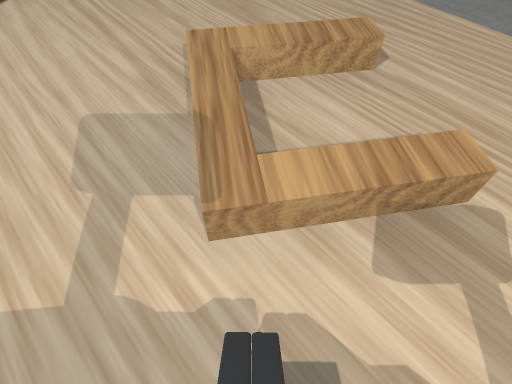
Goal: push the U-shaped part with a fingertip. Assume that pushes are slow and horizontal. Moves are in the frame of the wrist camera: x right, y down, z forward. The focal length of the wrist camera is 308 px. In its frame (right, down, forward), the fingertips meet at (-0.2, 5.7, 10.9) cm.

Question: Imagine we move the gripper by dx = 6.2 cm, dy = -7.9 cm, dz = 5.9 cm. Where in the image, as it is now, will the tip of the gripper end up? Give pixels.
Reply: (365, 150)

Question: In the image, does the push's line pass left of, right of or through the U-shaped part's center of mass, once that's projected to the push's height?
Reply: Right of it

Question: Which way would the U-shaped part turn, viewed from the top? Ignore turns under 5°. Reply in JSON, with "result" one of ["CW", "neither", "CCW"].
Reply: {"result": "CCW"}

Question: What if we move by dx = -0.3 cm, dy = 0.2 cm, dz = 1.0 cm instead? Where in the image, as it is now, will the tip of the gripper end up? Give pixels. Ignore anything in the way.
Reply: (244, 343)
